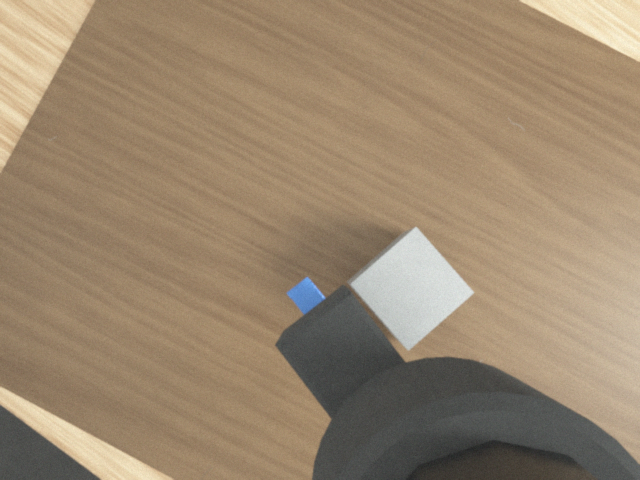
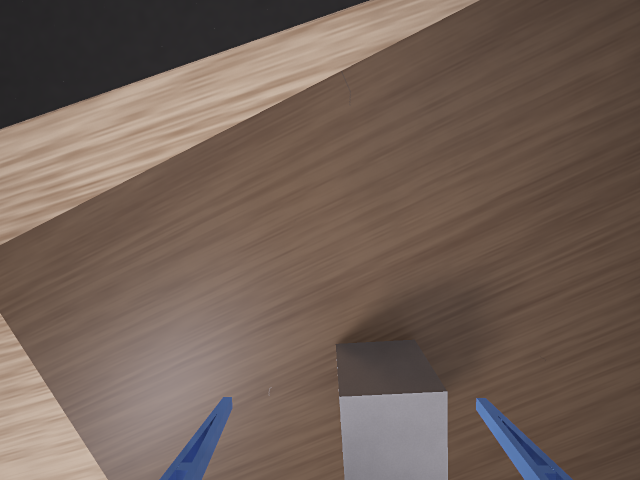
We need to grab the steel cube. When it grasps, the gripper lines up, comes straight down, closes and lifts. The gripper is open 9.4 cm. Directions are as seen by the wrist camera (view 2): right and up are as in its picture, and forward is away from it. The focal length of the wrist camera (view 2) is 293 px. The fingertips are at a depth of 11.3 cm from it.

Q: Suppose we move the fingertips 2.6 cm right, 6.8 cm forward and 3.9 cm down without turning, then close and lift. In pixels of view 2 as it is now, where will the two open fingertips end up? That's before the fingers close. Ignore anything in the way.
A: (306, 404) and (459, 404)

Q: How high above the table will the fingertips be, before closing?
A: 2.6 cm

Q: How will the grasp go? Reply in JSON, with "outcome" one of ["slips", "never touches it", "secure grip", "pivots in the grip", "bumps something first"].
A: {"outcome": "secure grip"}
